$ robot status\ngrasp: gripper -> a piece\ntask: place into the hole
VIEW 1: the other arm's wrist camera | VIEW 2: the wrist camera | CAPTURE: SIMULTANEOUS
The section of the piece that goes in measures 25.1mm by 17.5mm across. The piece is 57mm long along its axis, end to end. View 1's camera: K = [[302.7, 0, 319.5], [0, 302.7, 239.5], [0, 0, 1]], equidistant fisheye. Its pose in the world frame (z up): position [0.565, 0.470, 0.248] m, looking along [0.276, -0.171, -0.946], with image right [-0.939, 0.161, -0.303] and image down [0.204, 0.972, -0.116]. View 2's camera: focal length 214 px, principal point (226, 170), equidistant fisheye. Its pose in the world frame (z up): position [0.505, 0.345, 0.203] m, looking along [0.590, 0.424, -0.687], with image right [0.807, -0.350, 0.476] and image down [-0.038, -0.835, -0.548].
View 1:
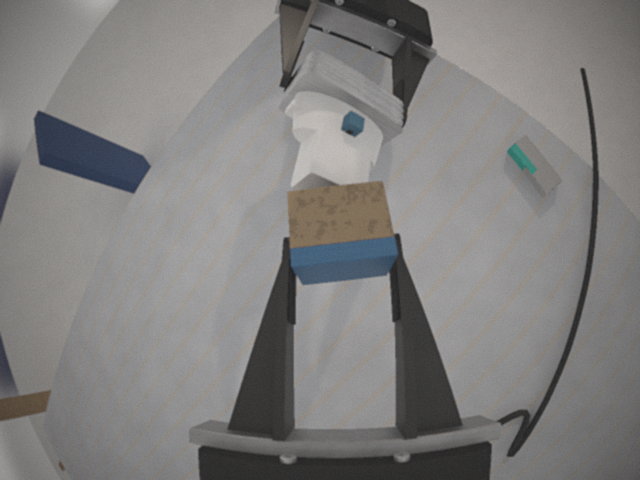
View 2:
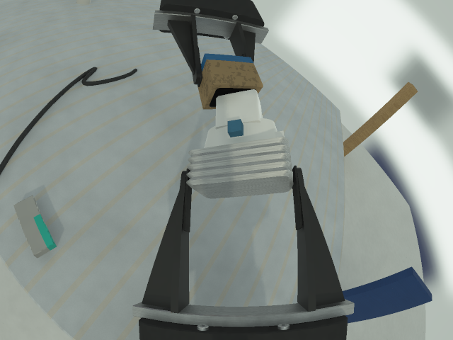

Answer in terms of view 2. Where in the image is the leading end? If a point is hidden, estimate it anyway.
(239, 101)
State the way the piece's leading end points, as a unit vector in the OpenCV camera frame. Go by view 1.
[-0.17, 0.93, -0.32]
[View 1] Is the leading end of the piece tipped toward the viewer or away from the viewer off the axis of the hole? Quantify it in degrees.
away, 1°
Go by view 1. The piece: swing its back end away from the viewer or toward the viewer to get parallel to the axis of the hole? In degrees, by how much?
away, 1°
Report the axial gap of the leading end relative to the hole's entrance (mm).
3.8 mm
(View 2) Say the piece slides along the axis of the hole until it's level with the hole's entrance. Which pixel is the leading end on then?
(237, 96)
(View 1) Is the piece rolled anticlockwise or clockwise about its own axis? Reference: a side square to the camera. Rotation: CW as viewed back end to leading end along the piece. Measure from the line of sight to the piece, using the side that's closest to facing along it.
anticlockwise
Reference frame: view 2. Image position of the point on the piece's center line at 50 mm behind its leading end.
(241, 176)
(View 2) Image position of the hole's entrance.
(232, 98)
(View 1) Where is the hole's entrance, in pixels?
(336, 202)
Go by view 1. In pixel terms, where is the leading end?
(327, 192)
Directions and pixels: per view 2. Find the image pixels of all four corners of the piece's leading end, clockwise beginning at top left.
(216, 96), (255, 88), (260, 105), (225, 111)
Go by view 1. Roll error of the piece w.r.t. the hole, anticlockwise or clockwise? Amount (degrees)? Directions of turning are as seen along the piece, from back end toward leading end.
anticlockwise, 35°
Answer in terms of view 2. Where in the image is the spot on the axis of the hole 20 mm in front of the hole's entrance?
(241, 124)
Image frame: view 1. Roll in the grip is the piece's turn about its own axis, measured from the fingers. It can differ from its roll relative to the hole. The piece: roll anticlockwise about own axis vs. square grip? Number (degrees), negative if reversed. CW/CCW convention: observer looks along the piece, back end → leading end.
+13
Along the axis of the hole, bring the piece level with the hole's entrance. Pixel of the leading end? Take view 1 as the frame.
(328, 201)
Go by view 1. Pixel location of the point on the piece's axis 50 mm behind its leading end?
(344, 100)
